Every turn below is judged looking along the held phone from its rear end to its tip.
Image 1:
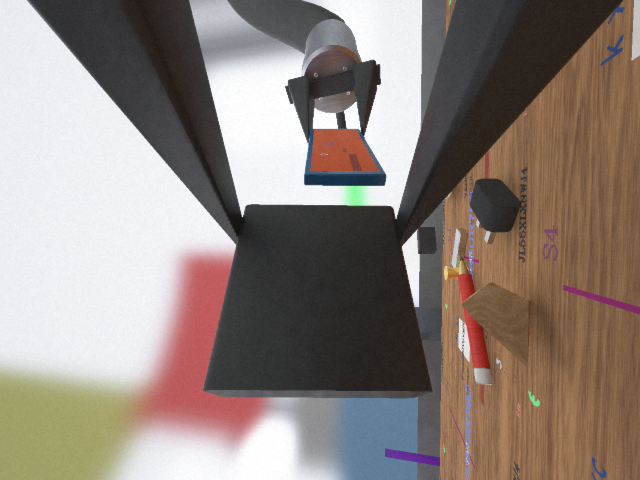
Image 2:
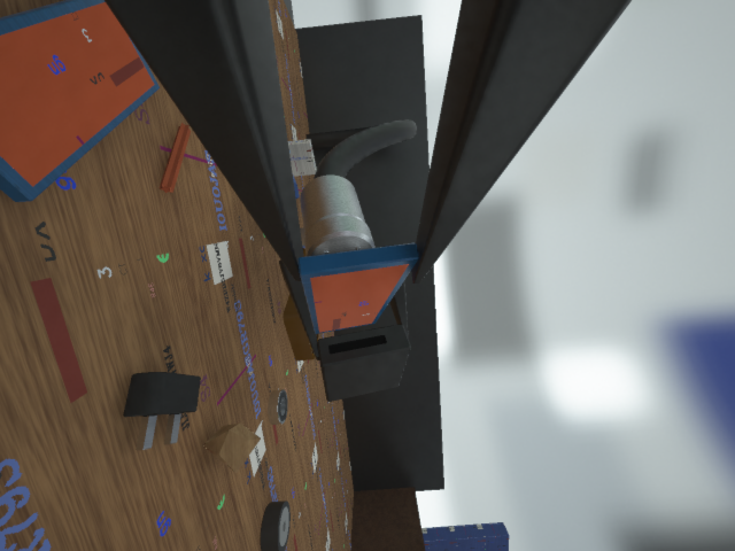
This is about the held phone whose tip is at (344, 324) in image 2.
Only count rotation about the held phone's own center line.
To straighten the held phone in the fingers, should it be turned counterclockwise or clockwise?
Clockwise

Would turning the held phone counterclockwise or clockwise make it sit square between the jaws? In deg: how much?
12 deg clockwise
